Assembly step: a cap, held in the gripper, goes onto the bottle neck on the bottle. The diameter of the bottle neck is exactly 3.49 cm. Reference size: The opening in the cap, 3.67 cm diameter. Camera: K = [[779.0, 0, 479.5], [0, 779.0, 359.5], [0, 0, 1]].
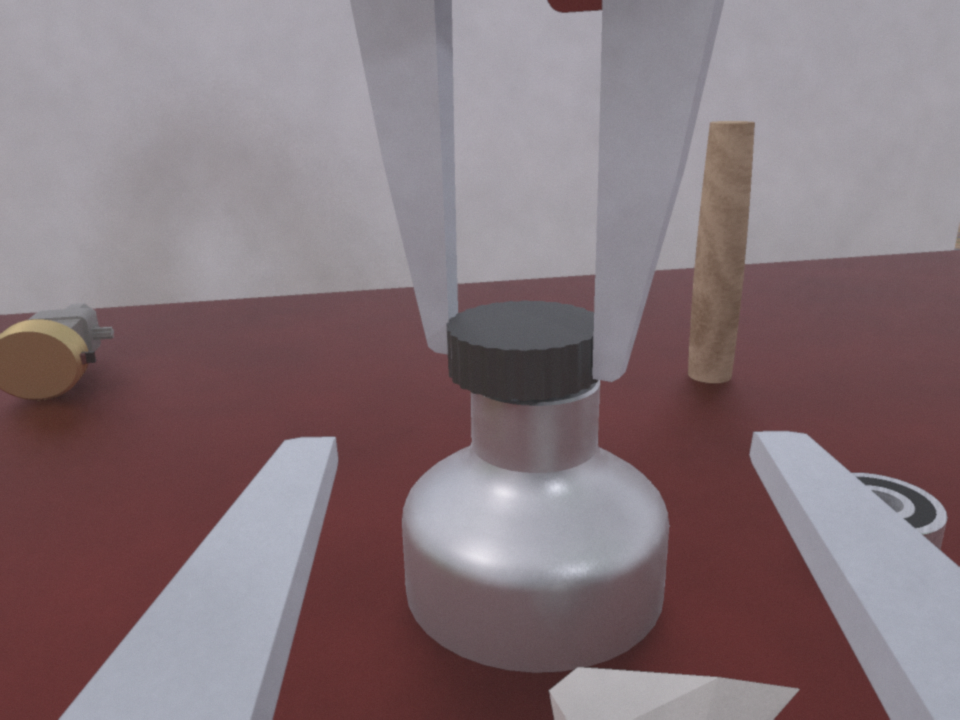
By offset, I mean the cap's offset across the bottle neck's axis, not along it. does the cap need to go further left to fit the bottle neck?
no
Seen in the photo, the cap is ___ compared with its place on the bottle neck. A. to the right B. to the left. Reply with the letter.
B
